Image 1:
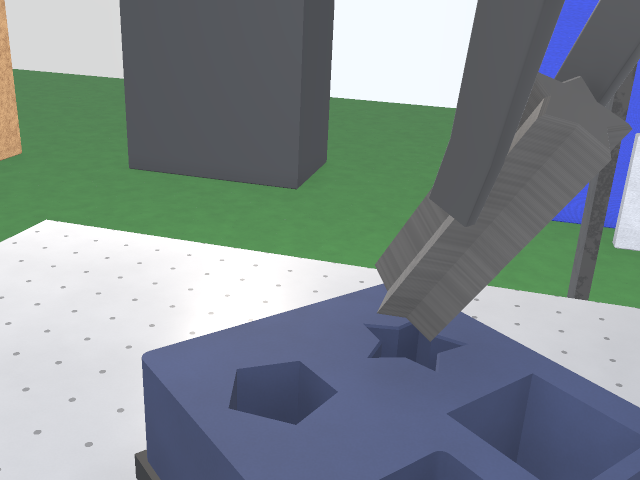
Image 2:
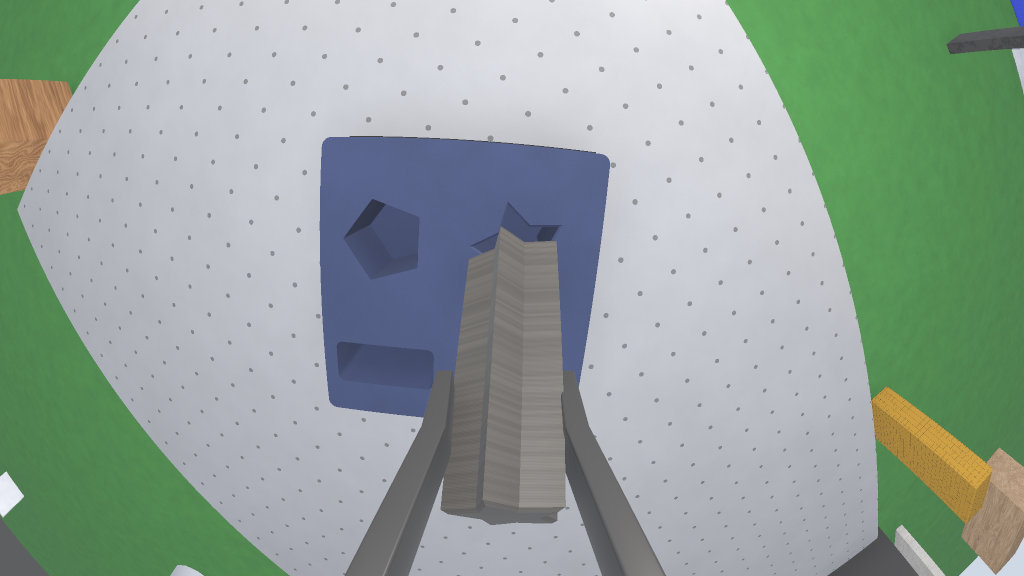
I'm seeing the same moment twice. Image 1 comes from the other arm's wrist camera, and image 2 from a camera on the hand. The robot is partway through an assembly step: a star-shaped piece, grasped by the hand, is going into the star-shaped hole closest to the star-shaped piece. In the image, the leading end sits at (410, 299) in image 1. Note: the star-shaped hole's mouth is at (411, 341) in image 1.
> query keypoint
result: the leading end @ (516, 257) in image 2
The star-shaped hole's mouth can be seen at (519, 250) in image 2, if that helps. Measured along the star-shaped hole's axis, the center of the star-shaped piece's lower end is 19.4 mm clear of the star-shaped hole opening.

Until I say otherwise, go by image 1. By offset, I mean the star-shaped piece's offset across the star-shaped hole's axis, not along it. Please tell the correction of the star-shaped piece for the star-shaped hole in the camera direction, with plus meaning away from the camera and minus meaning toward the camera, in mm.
+1.0 mm
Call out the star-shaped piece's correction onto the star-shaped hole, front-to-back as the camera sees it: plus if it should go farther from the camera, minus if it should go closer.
+1.0 mm
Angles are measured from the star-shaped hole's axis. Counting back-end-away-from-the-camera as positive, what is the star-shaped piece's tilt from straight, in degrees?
-25 degrees
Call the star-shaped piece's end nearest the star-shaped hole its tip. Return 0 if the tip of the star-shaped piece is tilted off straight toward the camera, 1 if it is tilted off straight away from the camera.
1
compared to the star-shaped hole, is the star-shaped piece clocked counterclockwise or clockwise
counterclockwise
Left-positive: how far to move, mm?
-1.9 mm
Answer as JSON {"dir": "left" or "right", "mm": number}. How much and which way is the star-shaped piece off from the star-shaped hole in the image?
{"dir": "left", "mm": 1.9}
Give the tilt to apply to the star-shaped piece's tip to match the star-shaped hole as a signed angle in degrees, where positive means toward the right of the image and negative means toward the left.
+24°
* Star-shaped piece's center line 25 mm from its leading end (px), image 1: (442, 263)
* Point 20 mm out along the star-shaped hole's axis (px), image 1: (416, 297)
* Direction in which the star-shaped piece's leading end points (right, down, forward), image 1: [-0.36, 0.60, 0.71]
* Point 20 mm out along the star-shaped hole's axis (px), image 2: (521, 260)
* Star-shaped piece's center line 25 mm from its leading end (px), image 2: (514, 305)
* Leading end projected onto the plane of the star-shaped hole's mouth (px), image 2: (514, 248)
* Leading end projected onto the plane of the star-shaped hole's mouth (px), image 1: (406, 342)
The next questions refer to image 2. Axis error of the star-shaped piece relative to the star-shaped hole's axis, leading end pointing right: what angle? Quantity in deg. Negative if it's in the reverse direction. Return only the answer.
3
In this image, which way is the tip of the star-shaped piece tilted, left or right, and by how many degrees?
Right, 3 degrees
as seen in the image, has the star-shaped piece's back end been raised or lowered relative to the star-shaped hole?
it's been lowered.
